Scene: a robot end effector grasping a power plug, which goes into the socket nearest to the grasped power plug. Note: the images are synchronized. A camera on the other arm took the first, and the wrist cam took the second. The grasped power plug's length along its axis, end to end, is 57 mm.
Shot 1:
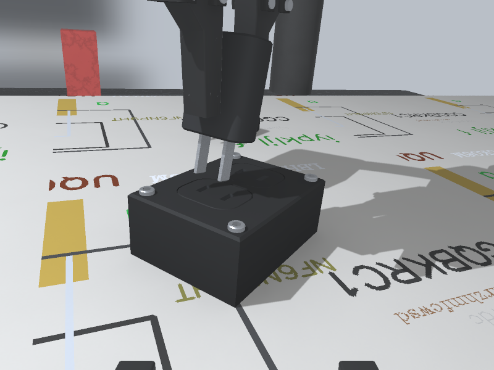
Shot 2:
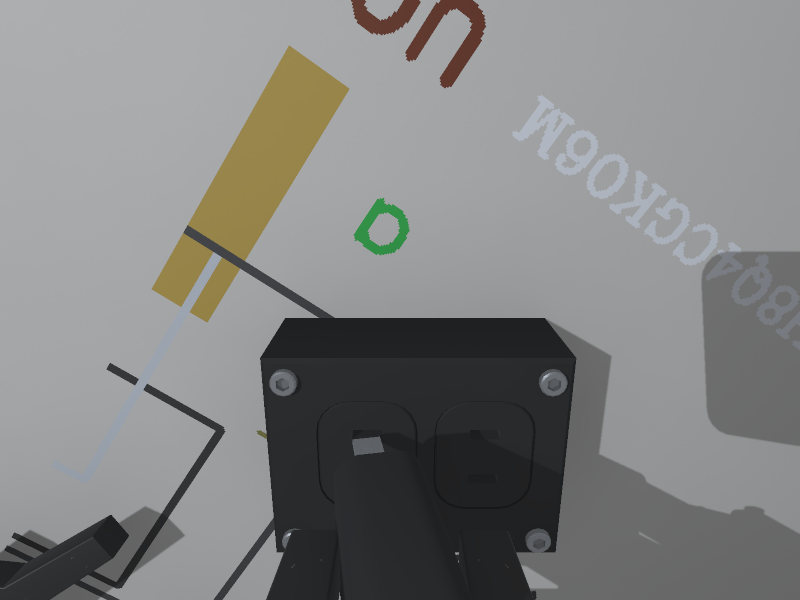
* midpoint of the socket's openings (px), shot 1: (215, 192)
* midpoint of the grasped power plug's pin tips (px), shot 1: (211, 176)
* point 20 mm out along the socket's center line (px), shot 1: (217, 148)
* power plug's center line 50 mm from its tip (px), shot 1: (230, 54)
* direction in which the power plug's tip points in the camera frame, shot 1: [-0.18, 0.95, 0.25]
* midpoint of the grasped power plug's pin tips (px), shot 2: (366, 463)
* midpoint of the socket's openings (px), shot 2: (367, 457)
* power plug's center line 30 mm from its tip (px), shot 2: (388, 560)
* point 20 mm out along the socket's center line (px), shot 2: (361, 512)
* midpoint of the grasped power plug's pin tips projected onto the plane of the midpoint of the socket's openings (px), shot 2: (368, 448)
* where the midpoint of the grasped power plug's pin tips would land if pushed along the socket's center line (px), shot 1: (210, 190)
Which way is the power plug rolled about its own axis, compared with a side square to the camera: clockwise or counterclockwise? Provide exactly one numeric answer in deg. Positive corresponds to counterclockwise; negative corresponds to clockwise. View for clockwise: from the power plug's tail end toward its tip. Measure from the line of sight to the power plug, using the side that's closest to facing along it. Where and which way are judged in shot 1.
-35
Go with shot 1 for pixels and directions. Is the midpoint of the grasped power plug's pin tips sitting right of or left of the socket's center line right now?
left
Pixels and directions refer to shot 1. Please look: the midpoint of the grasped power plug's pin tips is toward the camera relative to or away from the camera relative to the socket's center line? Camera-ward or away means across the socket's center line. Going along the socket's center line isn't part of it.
away
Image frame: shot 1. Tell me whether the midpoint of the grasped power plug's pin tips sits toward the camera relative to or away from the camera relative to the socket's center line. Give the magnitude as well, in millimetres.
away, 1.8 mm
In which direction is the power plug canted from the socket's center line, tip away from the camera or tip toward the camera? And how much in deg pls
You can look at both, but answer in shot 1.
toward, 9 deg
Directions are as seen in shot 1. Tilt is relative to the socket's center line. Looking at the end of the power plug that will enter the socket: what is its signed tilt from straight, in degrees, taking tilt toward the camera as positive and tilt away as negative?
9°
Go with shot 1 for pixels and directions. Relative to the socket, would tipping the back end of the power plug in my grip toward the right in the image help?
No
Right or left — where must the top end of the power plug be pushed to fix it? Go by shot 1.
It must be pushed to the left.
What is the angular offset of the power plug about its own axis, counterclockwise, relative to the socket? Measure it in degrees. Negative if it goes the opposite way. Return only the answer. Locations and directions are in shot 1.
0
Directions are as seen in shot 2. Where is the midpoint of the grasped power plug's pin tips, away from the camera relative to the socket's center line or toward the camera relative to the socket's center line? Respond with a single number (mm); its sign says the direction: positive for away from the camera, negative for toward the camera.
-2.6
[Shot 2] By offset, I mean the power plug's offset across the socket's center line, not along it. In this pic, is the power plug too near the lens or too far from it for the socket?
Too near
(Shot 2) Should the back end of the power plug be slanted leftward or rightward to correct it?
It should be slanted leftward.
